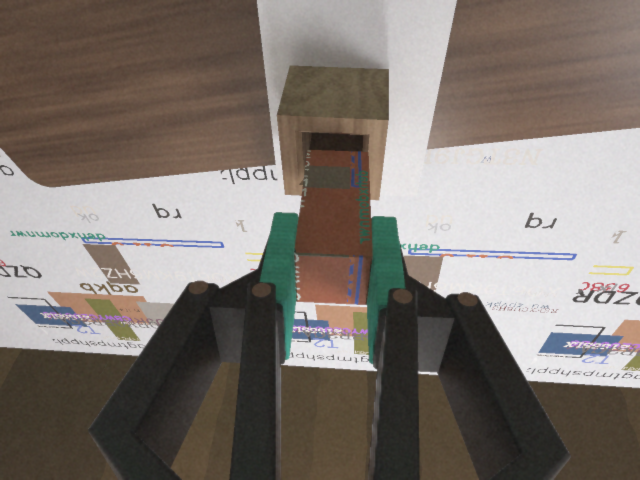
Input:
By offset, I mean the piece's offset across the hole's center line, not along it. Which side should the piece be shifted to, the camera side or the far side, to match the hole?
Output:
The camera side, 1.4 mm.
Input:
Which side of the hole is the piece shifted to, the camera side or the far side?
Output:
The far side, 1.4 mm.
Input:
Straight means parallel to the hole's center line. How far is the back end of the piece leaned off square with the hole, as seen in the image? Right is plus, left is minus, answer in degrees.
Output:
2°
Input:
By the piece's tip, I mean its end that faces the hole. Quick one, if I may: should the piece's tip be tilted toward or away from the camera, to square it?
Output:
Toward
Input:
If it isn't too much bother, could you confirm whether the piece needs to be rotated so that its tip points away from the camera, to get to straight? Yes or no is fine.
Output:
No
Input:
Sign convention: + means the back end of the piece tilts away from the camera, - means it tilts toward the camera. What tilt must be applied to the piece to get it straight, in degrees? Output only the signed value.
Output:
+6
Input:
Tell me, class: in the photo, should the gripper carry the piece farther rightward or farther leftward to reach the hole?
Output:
It should carry it farther leftward.
